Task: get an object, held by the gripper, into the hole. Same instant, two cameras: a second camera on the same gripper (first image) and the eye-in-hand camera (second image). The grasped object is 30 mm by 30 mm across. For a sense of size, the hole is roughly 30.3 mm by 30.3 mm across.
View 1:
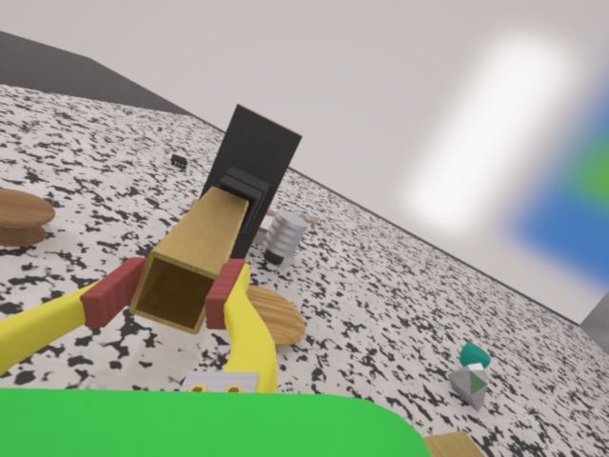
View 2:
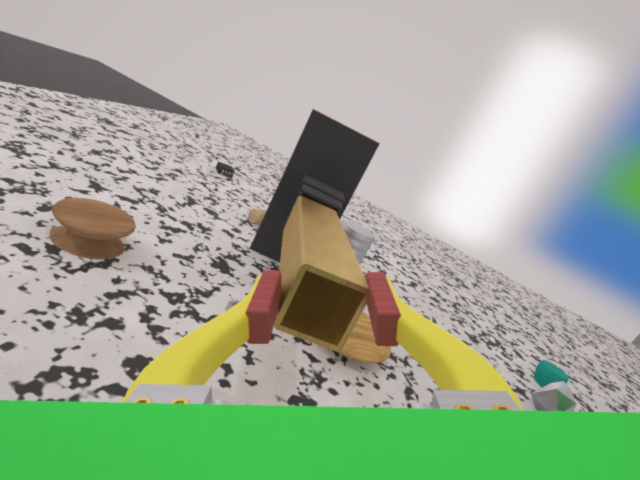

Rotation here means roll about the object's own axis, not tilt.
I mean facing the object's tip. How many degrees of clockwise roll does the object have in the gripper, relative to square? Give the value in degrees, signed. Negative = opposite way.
-24

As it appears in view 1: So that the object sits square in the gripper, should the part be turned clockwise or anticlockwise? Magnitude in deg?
24° anticlockwise

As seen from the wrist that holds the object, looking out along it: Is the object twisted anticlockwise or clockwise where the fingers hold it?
clockwise
